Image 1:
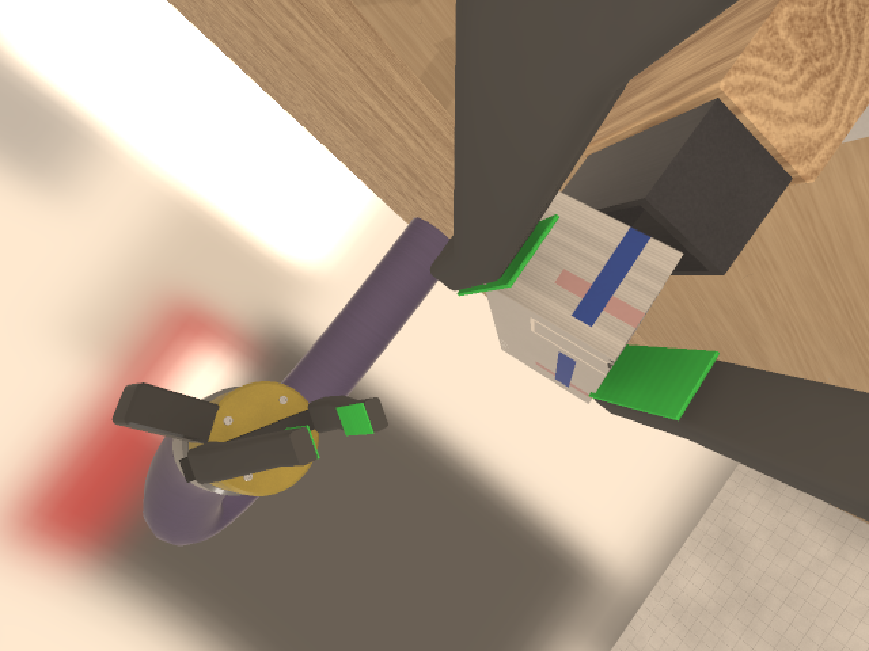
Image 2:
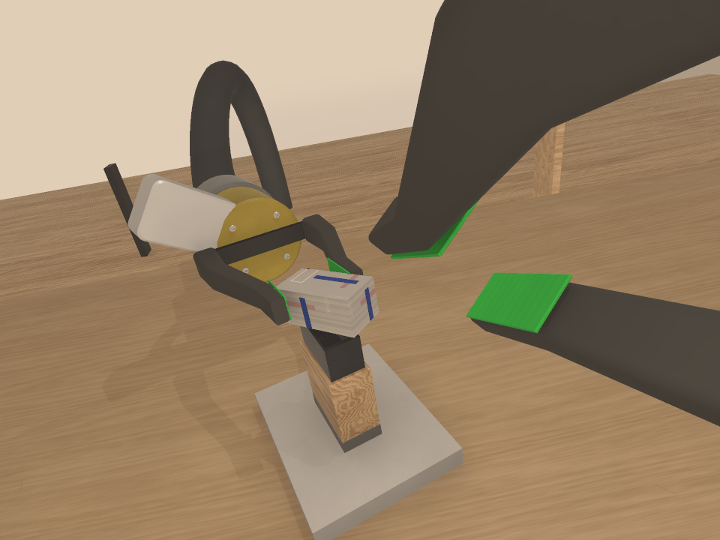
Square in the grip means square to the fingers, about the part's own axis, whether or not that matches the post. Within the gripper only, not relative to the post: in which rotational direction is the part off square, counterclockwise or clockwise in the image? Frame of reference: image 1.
Counterclockwise
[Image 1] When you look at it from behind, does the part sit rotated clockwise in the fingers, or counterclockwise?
counterclockwise
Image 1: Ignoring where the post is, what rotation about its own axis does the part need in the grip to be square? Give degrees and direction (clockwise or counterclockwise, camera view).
30° clockwise
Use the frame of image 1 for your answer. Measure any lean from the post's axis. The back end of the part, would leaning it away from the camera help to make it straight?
Yes
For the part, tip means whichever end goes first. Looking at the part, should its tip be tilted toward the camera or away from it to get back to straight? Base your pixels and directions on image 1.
toward
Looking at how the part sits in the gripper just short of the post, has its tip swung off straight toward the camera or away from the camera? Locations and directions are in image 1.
Its tip has swung 4° away from the camera.
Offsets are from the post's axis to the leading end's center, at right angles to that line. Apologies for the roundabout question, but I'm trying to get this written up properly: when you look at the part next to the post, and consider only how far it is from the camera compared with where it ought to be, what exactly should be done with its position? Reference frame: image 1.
Move it closer to the camera
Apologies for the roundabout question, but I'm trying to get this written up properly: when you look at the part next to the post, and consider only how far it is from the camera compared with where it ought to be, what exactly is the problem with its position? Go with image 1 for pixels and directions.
It's too far from the camera
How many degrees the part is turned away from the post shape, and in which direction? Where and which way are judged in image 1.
32° counterclockwise
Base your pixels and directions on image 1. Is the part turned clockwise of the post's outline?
No.
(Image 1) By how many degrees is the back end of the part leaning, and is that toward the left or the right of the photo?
2°, toward the right.
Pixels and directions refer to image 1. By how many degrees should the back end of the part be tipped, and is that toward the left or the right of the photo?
2°, toward the left.
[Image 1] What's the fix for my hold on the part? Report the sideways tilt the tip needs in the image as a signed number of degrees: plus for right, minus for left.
2°
